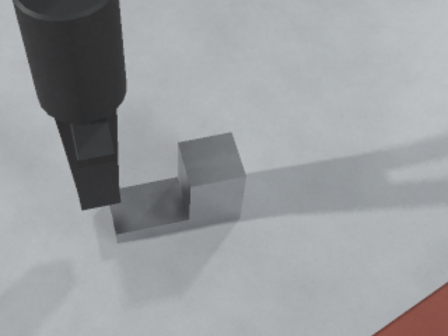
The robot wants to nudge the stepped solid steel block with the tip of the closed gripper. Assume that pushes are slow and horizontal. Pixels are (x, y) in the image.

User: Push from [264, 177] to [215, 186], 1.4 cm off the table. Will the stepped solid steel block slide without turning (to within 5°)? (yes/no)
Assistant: yes
